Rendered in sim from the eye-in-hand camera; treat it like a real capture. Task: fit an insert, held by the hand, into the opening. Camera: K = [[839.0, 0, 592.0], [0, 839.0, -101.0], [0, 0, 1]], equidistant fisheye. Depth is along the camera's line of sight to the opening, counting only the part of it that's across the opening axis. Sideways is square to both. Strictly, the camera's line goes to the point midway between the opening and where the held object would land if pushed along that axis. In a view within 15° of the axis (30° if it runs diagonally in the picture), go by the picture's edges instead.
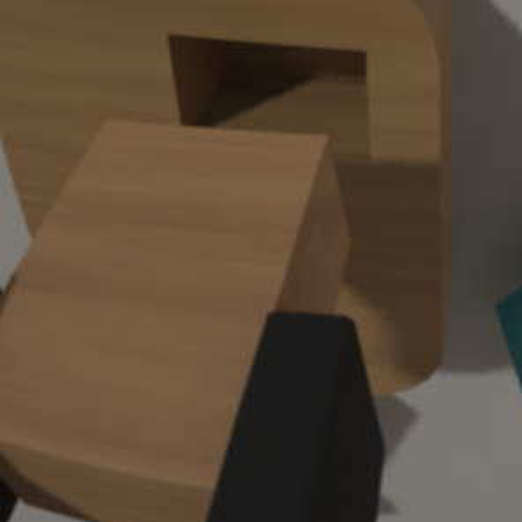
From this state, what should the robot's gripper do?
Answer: Tilt the insert's tail end 5° to the near side, pivoting on its tip. Turn it 4° clockwise, as seen from its tail end. Then guide it straight in.

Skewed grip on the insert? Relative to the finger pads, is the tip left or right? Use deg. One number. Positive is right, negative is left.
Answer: 1

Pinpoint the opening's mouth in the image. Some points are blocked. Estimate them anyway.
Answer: (268, 99)

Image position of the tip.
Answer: (231, 176)

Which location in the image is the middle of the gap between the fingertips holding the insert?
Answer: (151, 365)

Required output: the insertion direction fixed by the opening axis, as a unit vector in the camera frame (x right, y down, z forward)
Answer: [-0.08, -0.30, 0.95]

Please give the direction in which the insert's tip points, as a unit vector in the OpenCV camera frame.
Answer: [-0.05, -0.40, 0.92]

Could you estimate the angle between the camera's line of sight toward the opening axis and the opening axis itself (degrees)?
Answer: 36°

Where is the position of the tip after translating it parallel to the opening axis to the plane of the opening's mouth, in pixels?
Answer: (268, 99)

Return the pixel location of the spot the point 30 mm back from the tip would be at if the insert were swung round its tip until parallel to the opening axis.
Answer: (125, 411)
